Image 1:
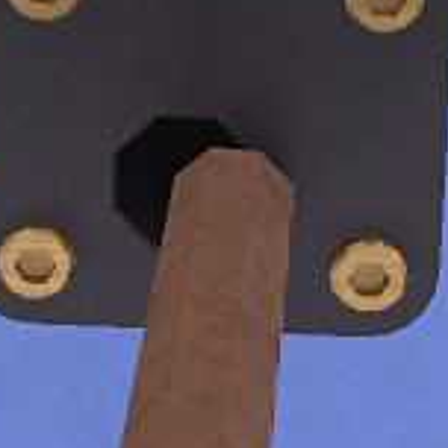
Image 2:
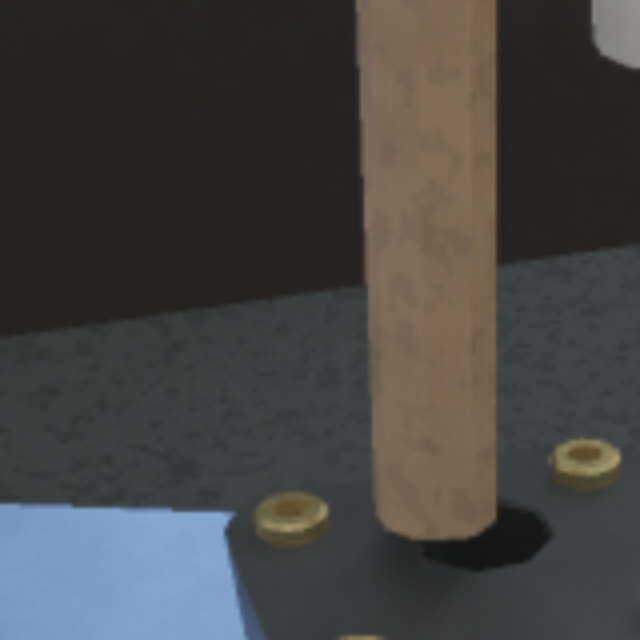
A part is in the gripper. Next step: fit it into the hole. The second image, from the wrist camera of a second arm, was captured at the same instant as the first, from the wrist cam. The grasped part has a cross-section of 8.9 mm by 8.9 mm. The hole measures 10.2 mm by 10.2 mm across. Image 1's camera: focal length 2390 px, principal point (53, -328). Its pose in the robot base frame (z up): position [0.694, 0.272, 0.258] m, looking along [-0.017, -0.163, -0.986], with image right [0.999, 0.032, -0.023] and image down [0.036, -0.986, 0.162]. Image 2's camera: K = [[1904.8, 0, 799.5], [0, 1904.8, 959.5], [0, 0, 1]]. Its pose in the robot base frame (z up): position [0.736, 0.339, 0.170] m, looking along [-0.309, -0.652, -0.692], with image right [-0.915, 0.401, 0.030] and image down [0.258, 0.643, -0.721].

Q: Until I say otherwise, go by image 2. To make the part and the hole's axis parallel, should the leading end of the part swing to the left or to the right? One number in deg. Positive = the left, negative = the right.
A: -5
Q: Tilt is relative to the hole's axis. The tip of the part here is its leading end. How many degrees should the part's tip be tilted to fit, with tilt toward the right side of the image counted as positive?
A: 5°
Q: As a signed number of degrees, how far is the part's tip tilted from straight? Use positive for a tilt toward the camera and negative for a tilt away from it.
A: +7°
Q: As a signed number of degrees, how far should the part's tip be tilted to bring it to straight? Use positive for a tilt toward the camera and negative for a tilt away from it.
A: -7°
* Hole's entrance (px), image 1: (184, 183)
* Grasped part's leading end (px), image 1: (233, 202)
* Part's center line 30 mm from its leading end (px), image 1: (201, 422)
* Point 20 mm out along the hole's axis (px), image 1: (193, 294)
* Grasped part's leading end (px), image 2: (435, 518)
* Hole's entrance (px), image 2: (483, 533)
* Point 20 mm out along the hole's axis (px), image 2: (460, 298)
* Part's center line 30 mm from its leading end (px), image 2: (428, 124)
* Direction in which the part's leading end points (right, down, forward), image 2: [-0.10, 0.80, 0.59]
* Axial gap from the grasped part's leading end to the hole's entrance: 1.8 mm
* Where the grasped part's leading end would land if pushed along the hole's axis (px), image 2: (437, 538)
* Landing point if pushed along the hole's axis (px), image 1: (232, 192)
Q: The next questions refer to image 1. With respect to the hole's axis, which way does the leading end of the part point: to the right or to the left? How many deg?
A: Right, 7°
